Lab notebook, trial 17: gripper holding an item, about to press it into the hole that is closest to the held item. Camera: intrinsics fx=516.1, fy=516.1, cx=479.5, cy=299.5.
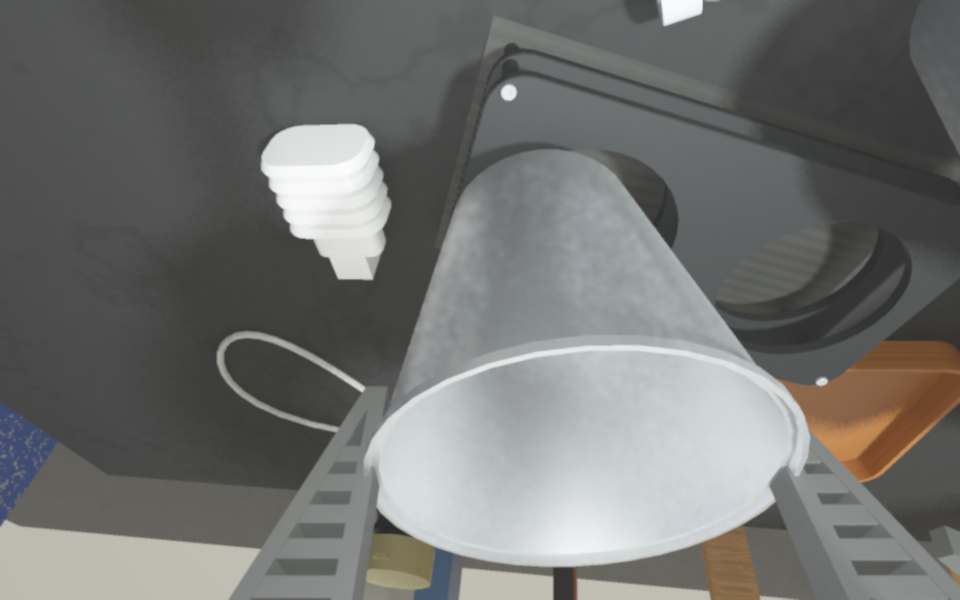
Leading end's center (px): (540, 232)
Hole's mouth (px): (580, 236)
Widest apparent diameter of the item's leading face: 182 px
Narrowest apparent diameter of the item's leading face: 146 px
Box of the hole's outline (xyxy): [488, 149, 677, 303]
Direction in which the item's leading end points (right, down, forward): [0.00, -0.69, 0.73]
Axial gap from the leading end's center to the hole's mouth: 9.1 mm
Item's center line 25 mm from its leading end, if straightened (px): (542, 286)
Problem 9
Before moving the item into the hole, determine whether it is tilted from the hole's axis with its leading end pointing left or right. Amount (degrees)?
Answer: 4° left
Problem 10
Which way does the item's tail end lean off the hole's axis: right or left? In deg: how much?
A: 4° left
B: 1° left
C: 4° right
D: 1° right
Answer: C
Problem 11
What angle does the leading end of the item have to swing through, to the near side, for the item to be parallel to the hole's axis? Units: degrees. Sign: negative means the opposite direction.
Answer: -1
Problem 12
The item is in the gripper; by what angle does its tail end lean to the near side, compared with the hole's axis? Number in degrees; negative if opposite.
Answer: -1
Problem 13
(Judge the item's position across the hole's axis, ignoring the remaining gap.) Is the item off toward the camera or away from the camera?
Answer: toward the camera
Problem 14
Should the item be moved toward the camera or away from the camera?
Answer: away from the camera
